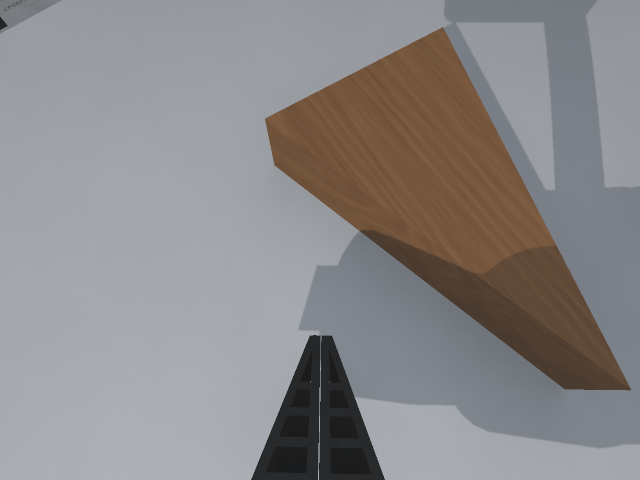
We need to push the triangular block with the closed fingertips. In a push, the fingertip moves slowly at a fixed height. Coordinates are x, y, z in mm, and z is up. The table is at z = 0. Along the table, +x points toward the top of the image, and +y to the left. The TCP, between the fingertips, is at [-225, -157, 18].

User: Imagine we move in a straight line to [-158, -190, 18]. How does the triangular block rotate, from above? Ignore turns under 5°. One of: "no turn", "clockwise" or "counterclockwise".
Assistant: clockwise

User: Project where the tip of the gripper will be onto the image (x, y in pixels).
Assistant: [413, 150]
